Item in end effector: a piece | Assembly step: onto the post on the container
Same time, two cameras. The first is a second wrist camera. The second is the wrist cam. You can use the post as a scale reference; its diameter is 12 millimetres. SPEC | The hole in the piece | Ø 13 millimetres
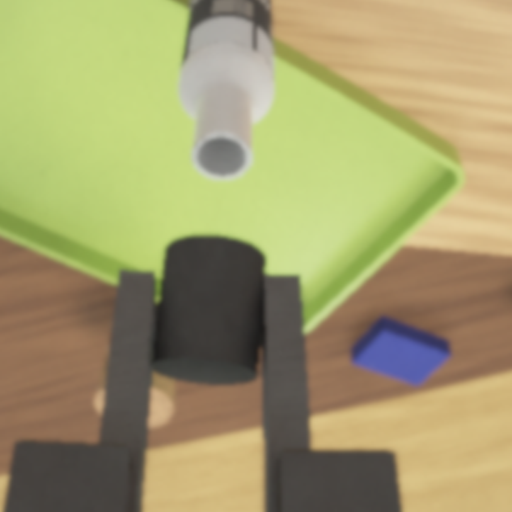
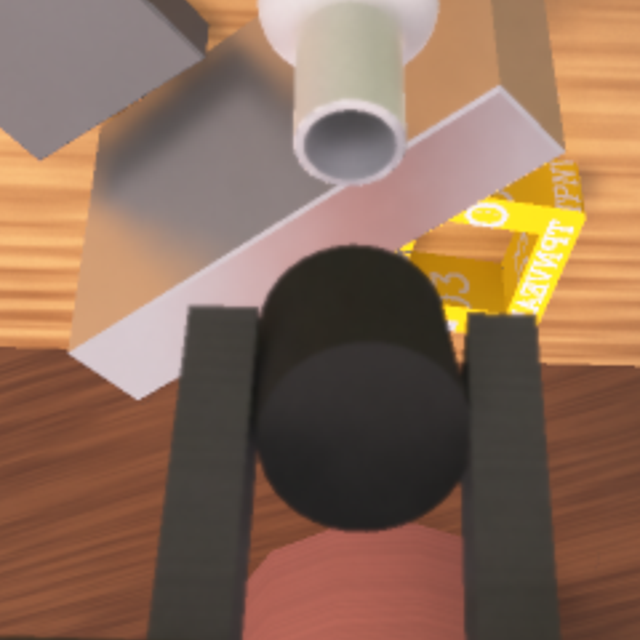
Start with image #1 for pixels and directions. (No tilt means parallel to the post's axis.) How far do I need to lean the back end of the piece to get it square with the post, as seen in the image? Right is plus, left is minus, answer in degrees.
2°
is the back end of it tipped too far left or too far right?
left
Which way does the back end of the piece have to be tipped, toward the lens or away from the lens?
Toward the lens
